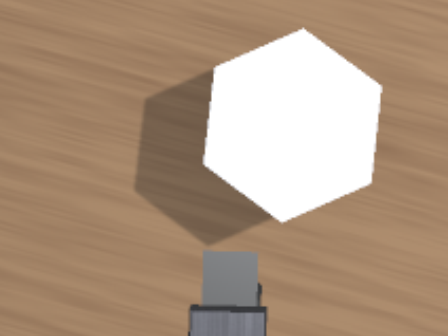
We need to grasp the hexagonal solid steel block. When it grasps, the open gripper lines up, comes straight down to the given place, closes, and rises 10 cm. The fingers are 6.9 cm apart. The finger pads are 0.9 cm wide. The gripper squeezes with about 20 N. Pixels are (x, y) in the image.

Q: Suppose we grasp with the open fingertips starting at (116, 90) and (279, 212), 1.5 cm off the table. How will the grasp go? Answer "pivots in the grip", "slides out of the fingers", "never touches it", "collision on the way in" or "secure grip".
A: collision on the way in
